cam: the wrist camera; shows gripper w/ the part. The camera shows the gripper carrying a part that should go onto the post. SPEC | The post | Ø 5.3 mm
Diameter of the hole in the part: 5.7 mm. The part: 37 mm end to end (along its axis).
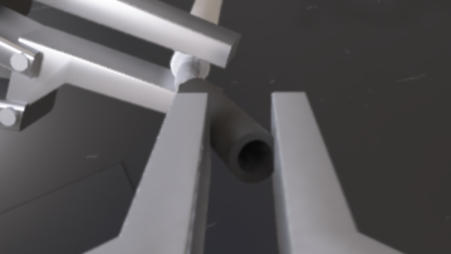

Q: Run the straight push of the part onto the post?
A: Not yet. Tilt the part's rear end 17 deg to the left and 10 deg away from the viewer, pivoting on its leading end. Move the part 2.8 mm to the left and 1.7 mm away from the viewer. Then guide it straight on.
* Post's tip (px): (184, 88)
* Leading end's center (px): (195, 96)
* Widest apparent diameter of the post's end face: 18 px
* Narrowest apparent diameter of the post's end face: 17 px
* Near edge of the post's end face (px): (186, 79)
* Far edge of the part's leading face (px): (191, 115)
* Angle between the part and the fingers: 21 deg
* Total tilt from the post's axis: 19 deg
